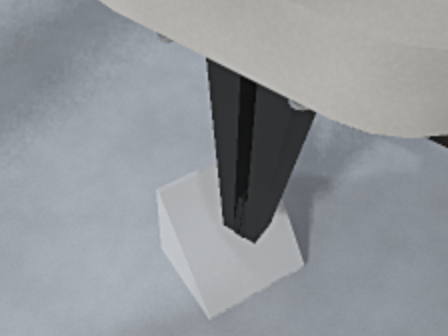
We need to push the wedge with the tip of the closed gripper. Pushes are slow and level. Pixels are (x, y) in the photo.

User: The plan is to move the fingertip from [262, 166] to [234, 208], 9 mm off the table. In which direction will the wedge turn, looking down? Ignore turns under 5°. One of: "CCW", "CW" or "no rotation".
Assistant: no rotation
